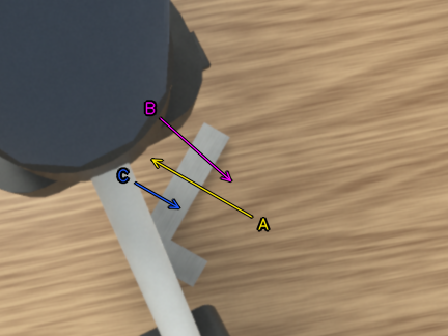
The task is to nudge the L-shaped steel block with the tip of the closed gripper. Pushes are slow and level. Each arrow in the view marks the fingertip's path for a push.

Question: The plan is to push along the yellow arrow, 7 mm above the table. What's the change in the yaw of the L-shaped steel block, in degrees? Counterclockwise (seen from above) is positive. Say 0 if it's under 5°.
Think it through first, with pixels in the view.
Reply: The push goes from (251, 216) to (152, 159).
In the view, it goes mostly left.
The center of mass is at (180, 209).
The push's line passes above the center of mass.
Pushing left, above the center of mass, turns it counterclockwise.
Answer: 45
